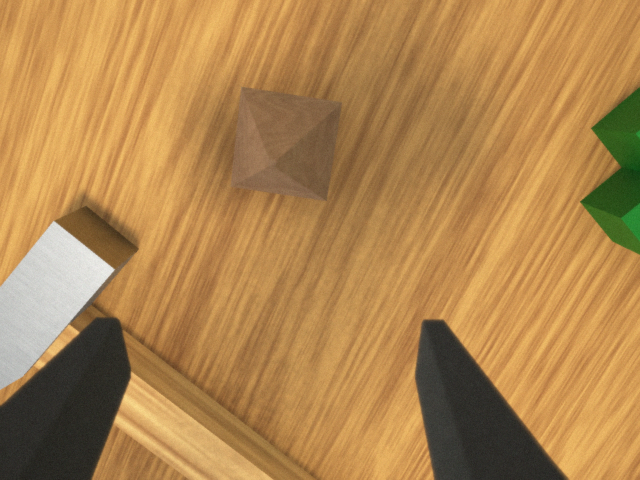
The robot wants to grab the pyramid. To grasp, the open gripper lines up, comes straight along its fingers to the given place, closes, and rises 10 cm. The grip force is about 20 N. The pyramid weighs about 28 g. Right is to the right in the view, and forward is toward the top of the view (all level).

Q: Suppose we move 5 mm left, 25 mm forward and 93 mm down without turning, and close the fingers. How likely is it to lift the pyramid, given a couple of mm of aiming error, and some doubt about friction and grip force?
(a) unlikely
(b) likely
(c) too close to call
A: b

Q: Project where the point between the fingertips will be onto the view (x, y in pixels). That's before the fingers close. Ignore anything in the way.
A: (279, 175)

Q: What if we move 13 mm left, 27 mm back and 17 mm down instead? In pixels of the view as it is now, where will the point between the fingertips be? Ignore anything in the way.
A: (229, 409)

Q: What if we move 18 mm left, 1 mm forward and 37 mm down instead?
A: (221, 283)

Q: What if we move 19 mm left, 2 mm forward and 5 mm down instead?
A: (192, 328)

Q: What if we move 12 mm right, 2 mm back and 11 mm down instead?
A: (326, 332)

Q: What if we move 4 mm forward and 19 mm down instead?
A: (278, 296)

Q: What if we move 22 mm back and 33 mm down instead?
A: (283, 363)

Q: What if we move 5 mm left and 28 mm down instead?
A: (262, 299)
